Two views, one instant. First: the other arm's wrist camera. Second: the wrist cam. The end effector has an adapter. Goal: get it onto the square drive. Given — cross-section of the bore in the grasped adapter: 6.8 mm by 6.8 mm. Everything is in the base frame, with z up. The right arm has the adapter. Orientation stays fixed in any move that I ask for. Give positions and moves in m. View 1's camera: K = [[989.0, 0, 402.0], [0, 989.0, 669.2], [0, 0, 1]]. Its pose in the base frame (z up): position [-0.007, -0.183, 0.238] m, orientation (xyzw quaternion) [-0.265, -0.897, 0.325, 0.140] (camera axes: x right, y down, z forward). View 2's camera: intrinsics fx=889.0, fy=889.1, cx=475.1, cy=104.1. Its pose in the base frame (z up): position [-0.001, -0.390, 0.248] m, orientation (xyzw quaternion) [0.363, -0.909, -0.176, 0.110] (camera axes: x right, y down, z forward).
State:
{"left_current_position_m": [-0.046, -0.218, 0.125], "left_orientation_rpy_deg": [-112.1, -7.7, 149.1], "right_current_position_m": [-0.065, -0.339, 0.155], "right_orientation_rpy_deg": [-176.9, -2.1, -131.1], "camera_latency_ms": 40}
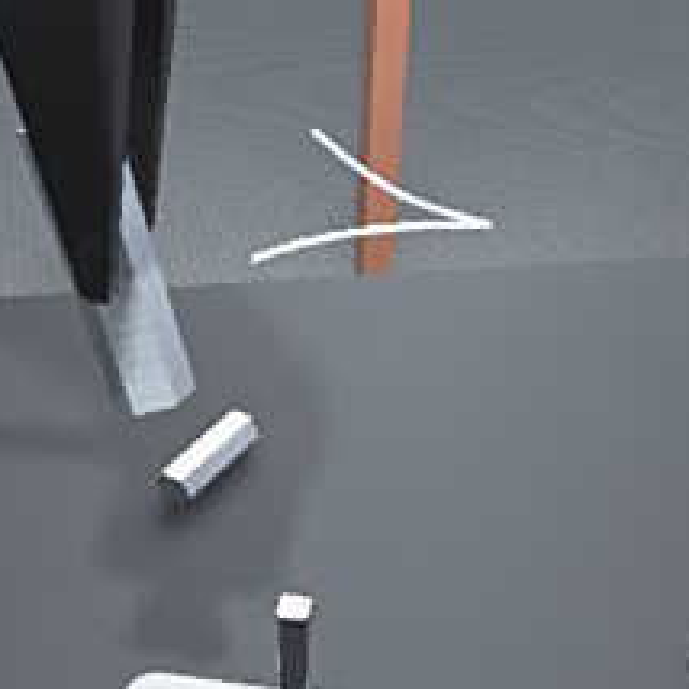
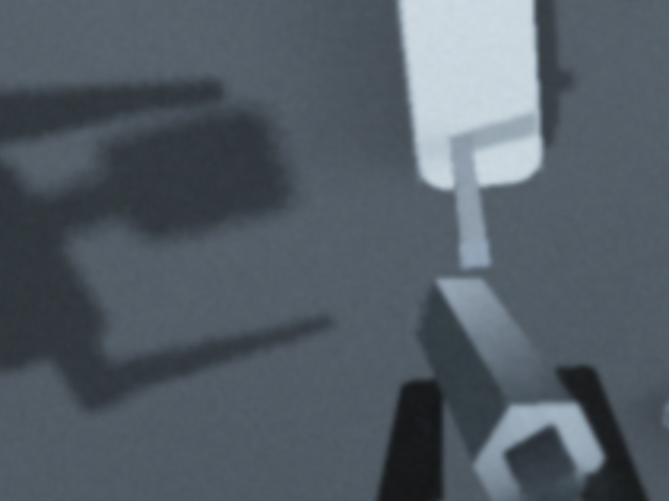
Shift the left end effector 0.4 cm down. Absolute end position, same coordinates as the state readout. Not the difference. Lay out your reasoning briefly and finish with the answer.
Now at [-0.046, -0.218, 0.125]
Move by [0.000, 0.000, -0.004]
x: -0.046 + 0.000 = -0.046
y: -0.218 + 0.000 = -0.218
z: 0.125 - 0.004 = 0.121
So: [-0.046, -0.218, 0.121]

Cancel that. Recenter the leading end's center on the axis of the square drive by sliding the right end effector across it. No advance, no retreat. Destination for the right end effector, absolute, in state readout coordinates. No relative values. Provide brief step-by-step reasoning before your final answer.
Now at [-0.065, -0.339, 0.155]
Move by [-0.021, 0.012, 0.000]
x: -0.065 - 0.021 = -0.086
y: -0.339 + 0.012 = -0.327
z: 0.155 + 0.000 = 0.155
So: [-0.086, -0.327, 0.155]
